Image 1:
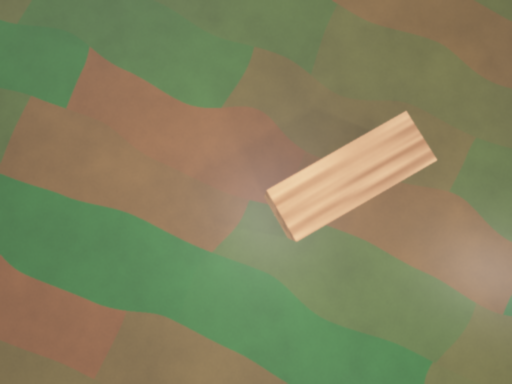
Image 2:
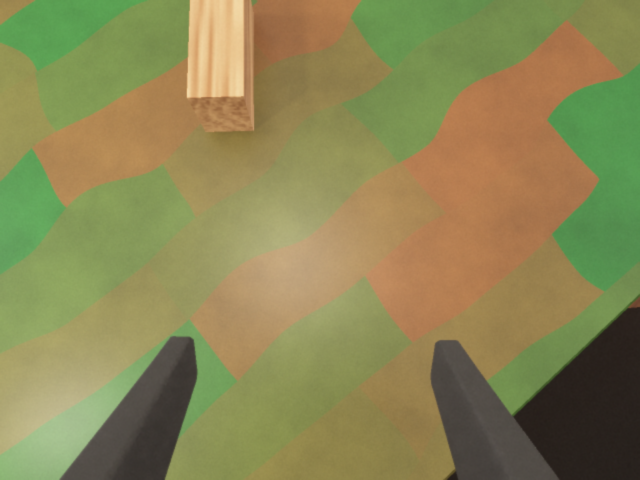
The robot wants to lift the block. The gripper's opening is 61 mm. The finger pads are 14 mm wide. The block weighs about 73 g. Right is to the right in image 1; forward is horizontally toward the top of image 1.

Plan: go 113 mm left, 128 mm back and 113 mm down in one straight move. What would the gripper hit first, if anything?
Nothing
